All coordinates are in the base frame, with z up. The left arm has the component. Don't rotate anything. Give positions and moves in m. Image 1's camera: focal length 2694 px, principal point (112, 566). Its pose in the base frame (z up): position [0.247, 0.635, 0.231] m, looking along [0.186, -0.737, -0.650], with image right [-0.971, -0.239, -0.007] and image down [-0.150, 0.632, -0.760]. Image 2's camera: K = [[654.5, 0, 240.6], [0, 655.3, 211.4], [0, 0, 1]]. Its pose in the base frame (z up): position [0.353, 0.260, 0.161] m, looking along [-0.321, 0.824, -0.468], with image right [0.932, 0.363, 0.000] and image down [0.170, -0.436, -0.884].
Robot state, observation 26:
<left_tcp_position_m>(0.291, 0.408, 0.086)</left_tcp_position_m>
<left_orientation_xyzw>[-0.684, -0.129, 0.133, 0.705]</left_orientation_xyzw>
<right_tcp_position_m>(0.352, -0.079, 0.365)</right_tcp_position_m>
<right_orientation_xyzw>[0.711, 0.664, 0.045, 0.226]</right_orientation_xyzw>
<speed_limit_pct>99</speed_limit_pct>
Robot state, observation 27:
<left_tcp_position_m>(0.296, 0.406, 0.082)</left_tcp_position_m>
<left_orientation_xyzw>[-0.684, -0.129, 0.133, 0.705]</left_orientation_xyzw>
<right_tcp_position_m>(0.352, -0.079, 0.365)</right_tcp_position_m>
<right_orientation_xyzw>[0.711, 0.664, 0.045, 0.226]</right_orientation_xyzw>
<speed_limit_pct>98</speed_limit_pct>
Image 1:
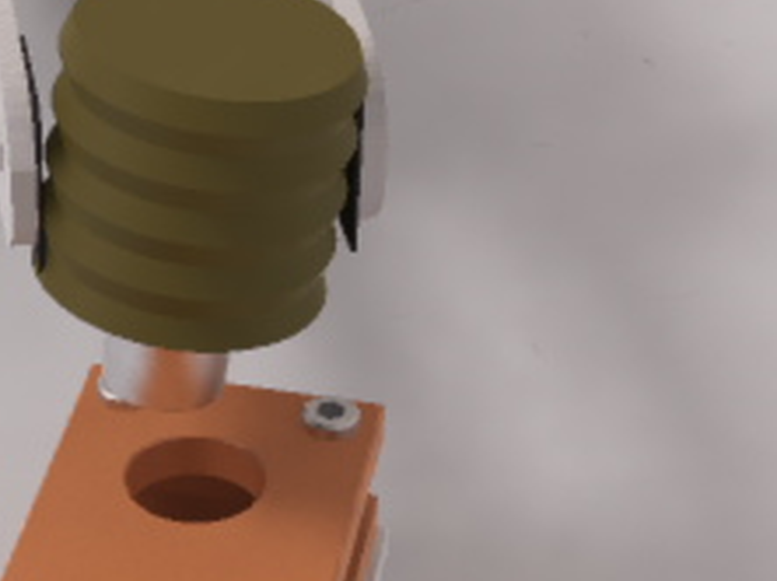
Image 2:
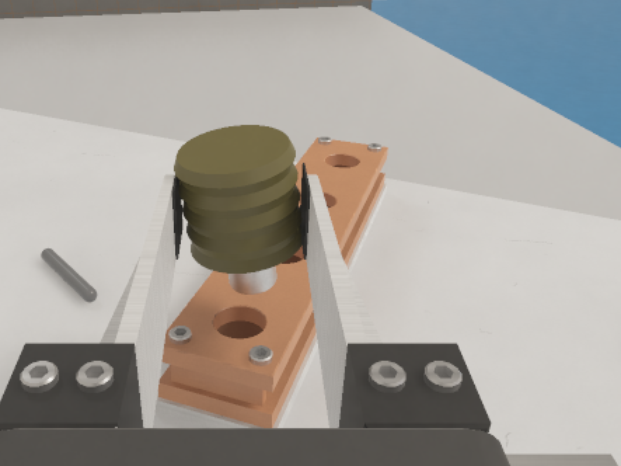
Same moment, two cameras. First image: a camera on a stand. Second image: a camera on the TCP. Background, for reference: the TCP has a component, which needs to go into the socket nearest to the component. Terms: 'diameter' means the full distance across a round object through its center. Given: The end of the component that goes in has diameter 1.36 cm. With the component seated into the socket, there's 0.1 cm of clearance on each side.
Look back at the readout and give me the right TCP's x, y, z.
(0.352, -0.079, 0.365)
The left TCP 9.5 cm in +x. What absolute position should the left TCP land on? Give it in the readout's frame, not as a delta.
(0.391, 0.406, 0.082)
